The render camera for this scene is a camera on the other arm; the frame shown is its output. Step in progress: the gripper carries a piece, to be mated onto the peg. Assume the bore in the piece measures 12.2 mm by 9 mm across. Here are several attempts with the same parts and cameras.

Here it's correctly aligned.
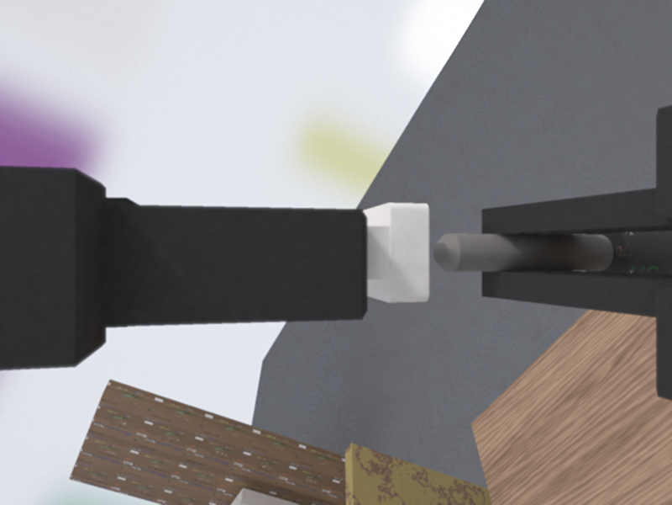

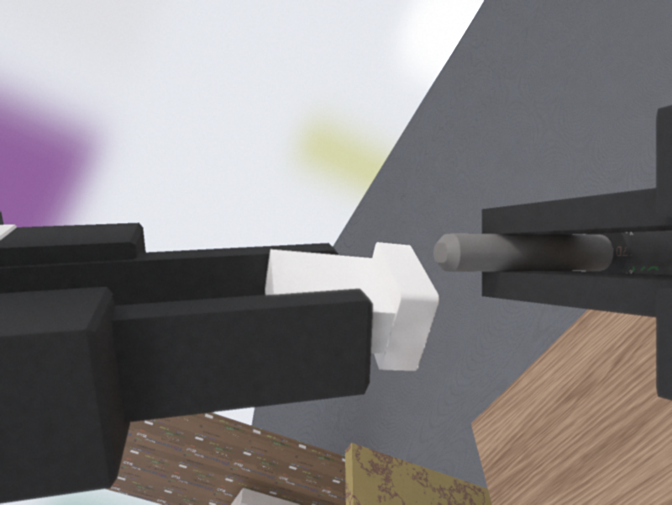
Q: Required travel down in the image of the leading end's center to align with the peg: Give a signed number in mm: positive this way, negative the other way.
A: -12
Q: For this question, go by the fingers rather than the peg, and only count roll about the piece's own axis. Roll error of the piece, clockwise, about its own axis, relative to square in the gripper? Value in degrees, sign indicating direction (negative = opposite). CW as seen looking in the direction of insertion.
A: 10.6
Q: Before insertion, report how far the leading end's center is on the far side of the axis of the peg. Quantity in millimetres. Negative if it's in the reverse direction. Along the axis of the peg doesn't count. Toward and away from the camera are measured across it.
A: 3
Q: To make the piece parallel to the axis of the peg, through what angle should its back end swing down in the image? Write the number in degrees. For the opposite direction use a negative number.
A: 4.9
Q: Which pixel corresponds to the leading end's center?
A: (413, 305)
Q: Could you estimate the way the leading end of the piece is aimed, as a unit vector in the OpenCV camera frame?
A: [0.97, 0.09, 0.21]

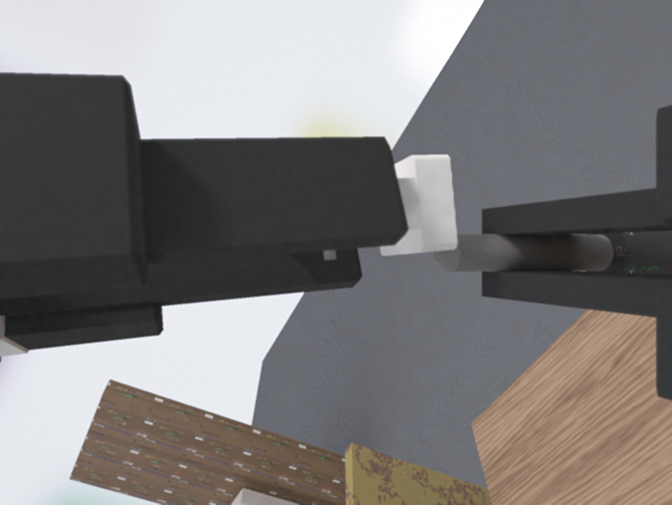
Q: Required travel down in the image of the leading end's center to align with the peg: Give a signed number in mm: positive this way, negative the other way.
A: 10
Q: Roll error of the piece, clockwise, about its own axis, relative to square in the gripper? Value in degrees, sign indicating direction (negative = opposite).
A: 17.2
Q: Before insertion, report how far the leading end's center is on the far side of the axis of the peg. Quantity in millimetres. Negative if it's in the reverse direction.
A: 2
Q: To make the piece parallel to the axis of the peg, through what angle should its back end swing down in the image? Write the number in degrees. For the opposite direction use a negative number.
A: -4.0
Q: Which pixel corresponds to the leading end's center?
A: (429, 208)
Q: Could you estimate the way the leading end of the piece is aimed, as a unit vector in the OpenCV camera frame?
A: [0.96, -0.07, 0.29]

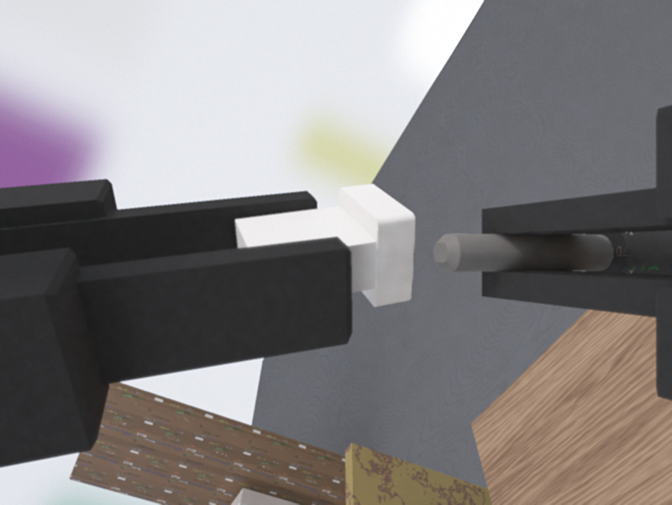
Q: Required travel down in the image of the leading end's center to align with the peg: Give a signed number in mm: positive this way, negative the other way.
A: 3
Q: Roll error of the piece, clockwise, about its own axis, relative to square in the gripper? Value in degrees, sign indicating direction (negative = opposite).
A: 0.3
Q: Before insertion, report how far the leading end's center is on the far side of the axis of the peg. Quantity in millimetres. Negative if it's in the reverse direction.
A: 2
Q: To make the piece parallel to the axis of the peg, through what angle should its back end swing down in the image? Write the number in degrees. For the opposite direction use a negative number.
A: -8.4
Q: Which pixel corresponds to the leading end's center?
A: (391, 239)
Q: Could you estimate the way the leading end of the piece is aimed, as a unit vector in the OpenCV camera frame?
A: [0.95, -0.15, 0.29]

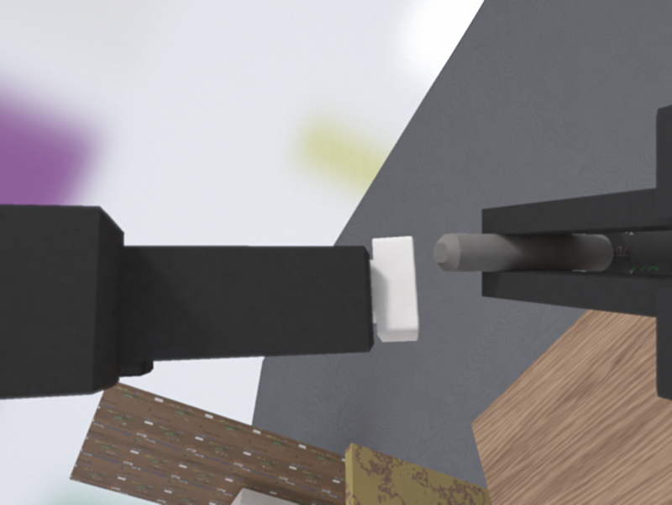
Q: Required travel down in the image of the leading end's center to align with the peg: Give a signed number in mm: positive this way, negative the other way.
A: -9
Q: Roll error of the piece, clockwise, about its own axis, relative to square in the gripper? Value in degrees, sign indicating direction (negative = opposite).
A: -4.4
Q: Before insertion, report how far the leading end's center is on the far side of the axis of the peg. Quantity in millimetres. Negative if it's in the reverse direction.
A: 0
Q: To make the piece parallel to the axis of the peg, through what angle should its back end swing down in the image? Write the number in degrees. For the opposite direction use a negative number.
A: -2.9
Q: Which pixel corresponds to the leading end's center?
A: (415, 291)
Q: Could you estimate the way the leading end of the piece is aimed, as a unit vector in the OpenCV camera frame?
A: [0.99, -0.06, -0.13]

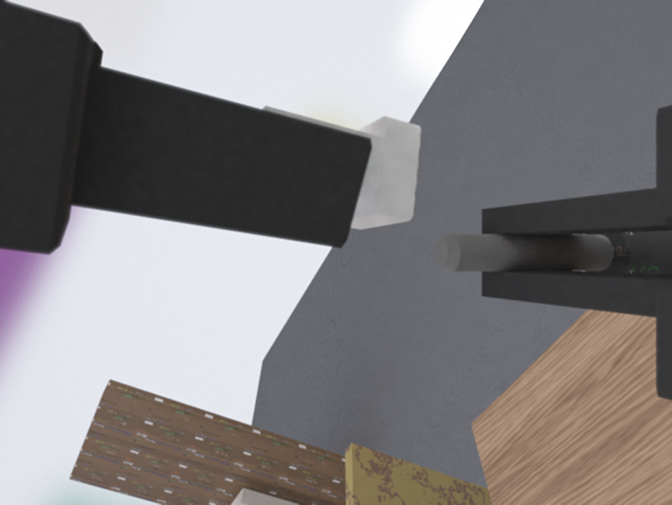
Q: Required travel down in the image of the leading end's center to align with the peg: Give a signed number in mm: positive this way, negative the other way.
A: 15
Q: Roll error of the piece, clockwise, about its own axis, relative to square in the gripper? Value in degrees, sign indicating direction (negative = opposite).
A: -20.6
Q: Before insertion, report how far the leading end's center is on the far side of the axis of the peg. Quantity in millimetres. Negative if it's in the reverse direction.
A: 2
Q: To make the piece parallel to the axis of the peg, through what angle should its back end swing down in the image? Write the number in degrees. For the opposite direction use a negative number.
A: 8.8
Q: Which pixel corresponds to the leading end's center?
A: (388, 181)
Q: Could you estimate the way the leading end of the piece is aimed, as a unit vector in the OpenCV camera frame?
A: [0.89, 0.14, 0.42]

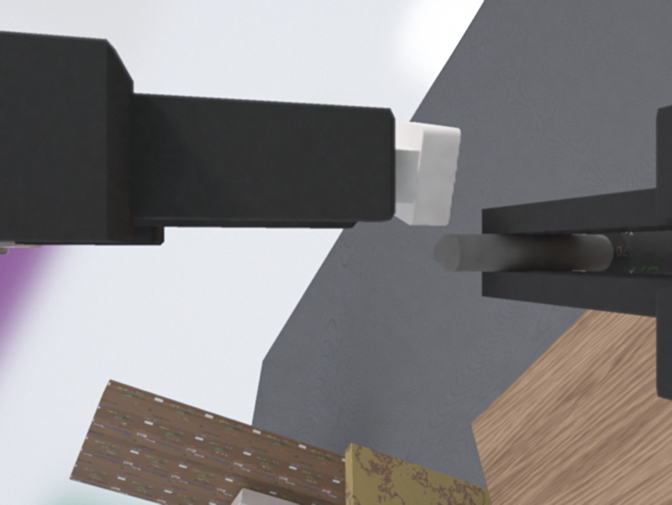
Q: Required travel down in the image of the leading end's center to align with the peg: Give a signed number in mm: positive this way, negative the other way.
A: 18
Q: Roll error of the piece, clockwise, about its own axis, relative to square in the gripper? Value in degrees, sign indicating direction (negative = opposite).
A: 16.8
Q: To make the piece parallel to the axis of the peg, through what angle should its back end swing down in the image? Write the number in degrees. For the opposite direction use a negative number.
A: 0.2
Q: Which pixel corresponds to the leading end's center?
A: (431, 171)
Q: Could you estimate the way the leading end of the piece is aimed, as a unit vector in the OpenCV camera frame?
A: [0.97, 0.00, 0.26]

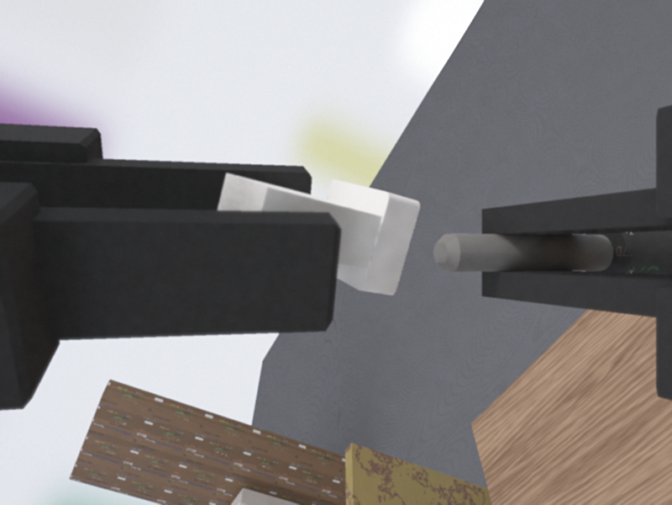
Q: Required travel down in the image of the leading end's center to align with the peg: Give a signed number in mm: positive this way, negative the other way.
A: 3
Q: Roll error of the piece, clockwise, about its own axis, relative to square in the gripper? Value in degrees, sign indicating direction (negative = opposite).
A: -13.8
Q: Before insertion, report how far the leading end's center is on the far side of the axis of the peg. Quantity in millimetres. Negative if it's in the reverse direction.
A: 0
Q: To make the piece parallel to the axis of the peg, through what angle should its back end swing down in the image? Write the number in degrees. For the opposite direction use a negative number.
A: 9.6
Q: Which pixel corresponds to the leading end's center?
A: (376, 238)
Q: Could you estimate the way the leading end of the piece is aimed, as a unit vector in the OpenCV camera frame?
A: [0.83, 0.16, 0.53]
